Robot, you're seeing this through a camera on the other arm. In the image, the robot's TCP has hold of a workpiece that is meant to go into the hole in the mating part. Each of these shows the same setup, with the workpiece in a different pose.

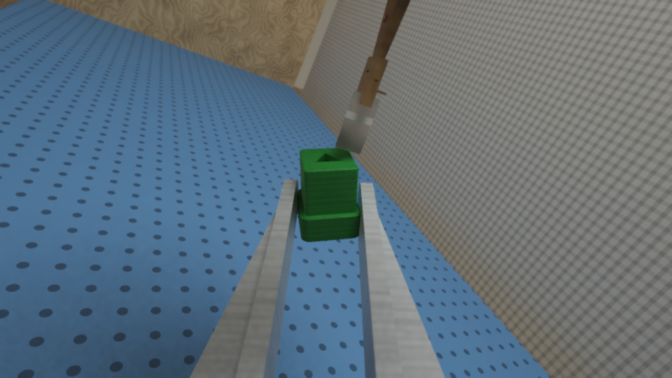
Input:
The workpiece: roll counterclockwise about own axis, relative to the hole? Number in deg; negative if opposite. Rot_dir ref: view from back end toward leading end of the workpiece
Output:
0

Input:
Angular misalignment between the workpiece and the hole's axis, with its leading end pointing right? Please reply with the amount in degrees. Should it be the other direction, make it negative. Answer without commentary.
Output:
-18

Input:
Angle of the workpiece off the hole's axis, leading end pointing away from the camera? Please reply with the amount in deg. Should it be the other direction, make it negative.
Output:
-11

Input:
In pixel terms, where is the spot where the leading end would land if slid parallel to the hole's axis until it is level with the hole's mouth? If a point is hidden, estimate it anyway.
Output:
[345, 157]

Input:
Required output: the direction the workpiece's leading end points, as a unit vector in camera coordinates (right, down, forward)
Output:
[-0.33, 0.91, 0.27]

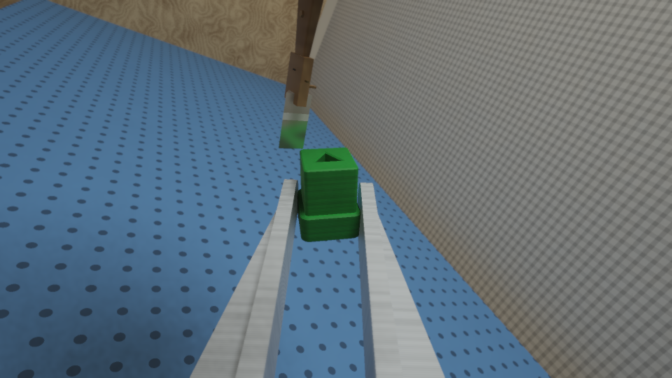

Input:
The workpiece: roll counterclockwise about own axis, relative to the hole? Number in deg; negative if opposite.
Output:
19

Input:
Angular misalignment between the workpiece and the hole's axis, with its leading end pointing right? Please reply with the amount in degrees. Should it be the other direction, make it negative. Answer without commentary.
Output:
-11

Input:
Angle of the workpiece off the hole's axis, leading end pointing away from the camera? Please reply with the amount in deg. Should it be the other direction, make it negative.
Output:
-2

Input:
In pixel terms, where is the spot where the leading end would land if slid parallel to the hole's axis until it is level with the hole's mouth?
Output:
[288, 152]

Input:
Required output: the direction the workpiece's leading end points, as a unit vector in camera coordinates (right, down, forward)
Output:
[-0.20, 0.89, 0.41]
